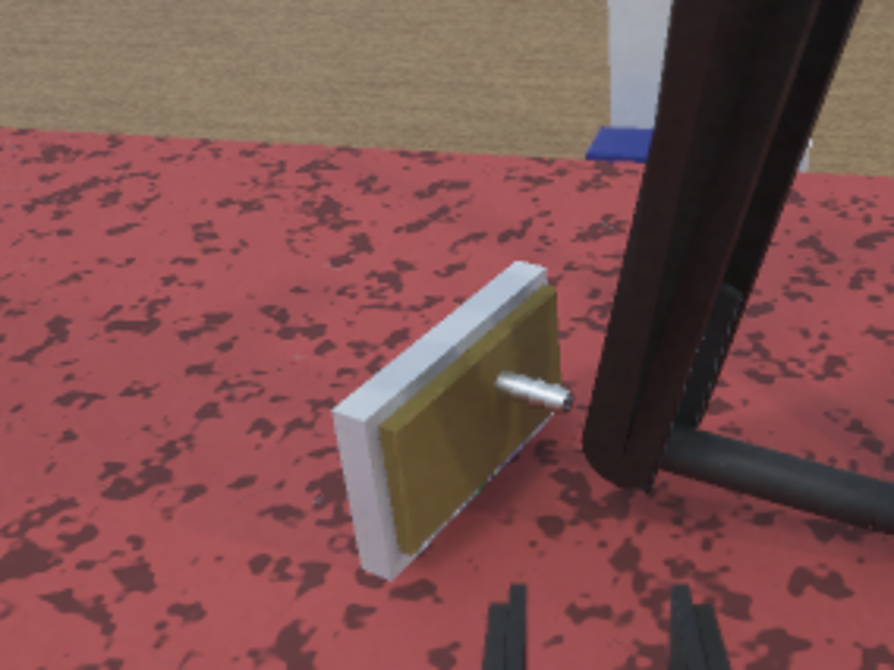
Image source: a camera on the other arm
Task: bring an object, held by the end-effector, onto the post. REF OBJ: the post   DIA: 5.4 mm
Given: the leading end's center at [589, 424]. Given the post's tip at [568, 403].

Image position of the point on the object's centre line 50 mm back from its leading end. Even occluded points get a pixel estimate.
[854, 499]

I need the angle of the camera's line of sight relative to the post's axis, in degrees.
64.3°

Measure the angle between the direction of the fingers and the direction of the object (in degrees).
82.6°

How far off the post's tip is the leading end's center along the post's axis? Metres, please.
0.0021 m

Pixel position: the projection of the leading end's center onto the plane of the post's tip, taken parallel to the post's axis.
[579, 420]

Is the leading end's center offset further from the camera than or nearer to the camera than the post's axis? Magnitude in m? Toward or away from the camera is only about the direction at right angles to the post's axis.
further, 0.0070 m

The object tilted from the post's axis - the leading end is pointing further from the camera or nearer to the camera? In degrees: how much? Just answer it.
nearer, 12.8°

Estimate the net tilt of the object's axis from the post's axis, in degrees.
12.8°
